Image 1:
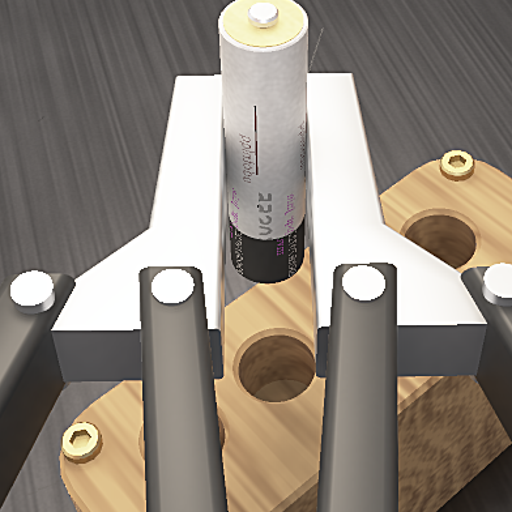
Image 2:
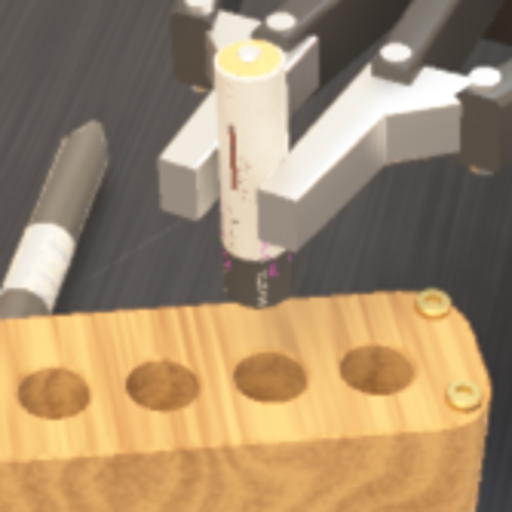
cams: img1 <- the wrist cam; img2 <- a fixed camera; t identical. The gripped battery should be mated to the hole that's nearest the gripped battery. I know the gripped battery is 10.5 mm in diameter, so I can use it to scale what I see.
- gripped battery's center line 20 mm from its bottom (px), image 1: (265, 160)
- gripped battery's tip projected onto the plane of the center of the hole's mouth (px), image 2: (252, 387)
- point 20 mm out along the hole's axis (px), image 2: (276, 282)
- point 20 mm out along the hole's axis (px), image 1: (262, 285)
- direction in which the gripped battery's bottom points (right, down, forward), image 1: [0.02, 0.73, 0.68]
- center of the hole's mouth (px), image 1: (276, 364)
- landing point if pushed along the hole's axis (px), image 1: (281, 341)
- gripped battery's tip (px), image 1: (267, 255)

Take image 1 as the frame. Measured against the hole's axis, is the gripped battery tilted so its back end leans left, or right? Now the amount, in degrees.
5 deg right

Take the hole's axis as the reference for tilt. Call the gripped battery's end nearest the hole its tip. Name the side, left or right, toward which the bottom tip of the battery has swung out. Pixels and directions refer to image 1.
left
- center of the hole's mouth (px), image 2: (269, 374)

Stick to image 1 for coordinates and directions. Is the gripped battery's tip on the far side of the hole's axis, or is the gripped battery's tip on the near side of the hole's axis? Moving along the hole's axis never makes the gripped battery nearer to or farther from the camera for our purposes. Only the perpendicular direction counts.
far side

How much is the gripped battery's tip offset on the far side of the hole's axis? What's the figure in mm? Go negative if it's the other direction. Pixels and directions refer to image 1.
4.1
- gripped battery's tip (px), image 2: (258, 289)
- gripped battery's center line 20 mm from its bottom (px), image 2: (254, 187)
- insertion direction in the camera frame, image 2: [0.02, 0.82, 0.58]

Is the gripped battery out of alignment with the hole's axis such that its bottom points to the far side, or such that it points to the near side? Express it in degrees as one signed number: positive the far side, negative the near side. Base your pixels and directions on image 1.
1
